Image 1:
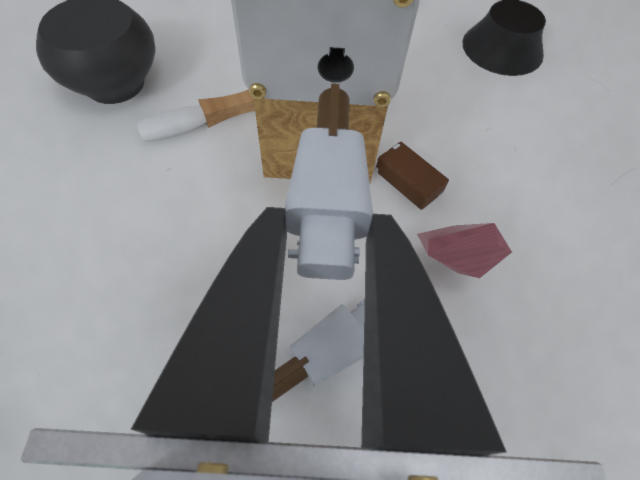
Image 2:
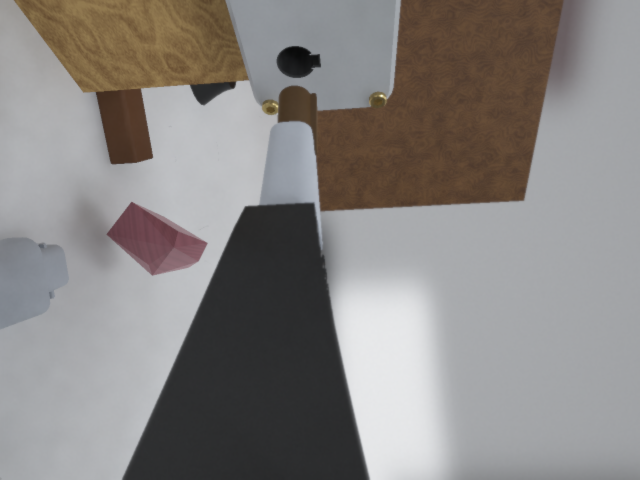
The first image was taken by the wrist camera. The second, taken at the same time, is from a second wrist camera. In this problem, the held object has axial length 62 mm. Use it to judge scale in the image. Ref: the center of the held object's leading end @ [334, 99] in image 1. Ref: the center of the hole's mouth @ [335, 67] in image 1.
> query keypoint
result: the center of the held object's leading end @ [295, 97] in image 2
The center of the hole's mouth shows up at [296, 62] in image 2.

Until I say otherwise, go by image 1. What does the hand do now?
It's lined up and straight, so push it straight in.

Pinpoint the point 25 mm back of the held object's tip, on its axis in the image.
[331, 158]

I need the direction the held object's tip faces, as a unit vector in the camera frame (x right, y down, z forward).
[0.05, -0.87, 0.49]

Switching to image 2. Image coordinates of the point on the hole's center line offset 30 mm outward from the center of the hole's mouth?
[294, 134]

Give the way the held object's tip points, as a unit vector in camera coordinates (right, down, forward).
[-0.01, -0.89, 0.46]

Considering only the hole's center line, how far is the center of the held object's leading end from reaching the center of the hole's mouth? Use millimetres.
15.4 mm

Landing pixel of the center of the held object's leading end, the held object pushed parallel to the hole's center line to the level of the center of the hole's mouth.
[296, 62]

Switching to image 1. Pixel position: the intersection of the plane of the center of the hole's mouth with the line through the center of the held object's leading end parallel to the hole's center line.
[335, 67]
